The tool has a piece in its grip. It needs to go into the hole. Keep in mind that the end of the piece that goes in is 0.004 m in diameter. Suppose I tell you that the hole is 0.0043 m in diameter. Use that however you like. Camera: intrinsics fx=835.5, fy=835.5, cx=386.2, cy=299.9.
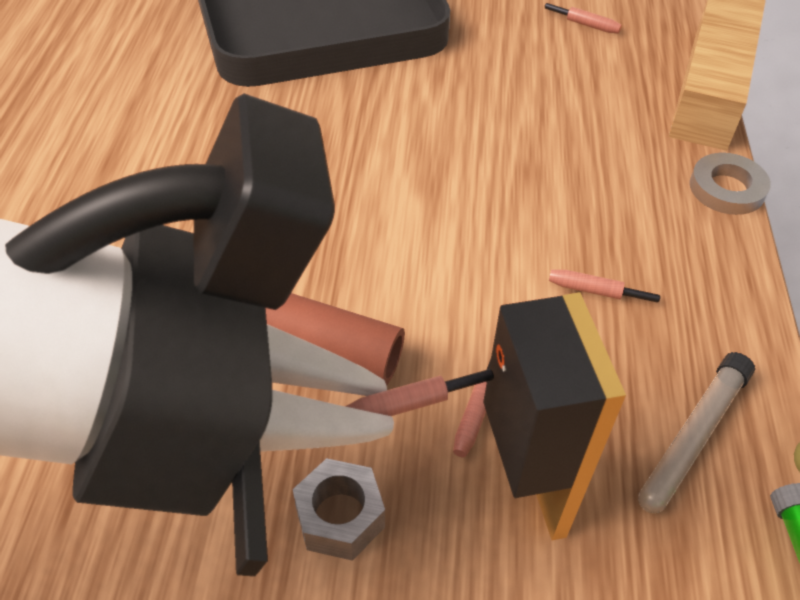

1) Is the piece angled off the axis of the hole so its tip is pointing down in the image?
no

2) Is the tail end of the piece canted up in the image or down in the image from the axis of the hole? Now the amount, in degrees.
down, 6°

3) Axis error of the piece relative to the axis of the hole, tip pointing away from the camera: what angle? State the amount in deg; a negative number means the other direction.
4

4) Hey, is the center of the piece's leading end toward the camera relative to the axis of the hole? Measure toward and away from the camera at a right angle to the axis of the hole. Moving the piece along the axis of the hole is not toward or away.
no

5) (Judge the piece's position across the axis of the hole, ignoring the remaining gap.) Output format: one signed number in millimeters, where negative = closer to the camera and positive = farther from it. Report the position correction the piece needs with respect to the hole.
-8

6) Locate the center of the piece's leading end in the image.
[492, 374]

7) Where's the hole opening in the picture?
[500, 356]

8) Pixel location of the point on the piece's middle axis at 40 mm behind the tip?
[382, 405]

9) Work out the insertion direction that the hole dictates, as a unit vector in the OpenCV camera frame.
[0.98, -0.15, 0.13]

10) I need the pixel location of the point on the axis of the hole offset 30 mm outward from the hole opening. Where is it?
[413, 370]

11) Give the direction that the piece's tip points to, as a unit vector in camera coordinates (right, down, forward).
[0.95, -0.24, 0.20]

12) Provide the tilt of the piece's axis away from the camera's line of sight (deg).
73°

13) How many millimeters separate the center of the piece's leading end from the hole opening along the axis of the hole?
2 mm

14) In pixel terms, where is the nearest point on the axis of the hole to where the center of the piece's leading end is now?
[495, 357]

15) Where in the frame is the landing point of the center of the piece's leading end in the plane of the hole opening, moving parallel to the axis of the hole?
[497, 373]
